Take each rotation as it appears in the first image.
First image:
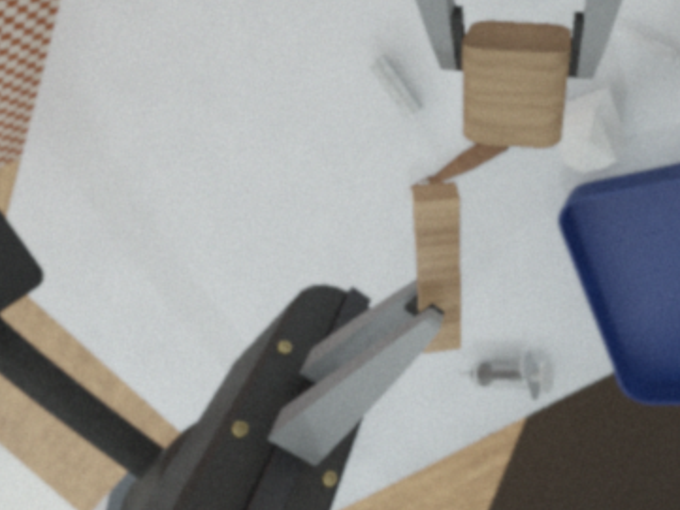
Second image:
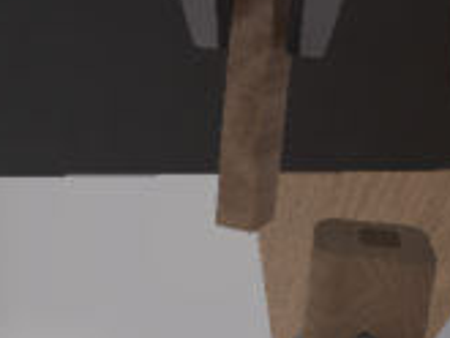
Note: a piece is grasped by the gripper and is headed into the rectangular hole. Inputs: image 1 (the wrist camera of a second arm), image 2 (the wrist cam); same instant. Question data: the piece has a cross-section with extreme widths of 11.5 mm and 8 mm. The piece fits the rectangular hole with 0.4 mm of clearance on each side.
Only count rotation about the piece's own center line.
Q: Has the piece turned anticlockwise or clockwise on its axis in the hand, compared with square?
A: Anticlockwise
